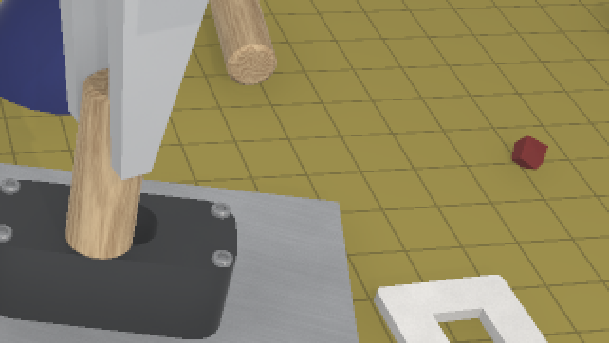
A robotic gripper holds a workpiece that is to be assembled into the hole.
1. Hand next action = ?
Tilt the workpiece's rear end 6° closer to the camera, pivoting on its bottom. Shift the workpiece 8.4 mm right and 13.0 mm farther from the camera. Then slide it straight in.
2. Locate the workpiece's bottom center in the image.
(98, 241)
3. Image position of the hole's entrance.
(125, 222)
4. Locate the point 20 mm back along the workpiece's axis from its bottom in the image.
(104, 194)
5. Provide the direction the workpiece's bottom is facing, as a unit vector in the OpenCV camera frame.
[-0.08, 0.81, 0.58]
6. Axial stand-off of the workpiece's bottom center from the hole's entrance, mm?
1.1 mm
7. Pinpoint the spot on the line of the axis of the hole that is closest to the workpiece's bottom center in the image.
(125, 220)
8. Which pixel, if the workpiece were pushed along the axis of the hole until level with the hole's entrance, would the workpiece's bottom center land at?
(97, 244)
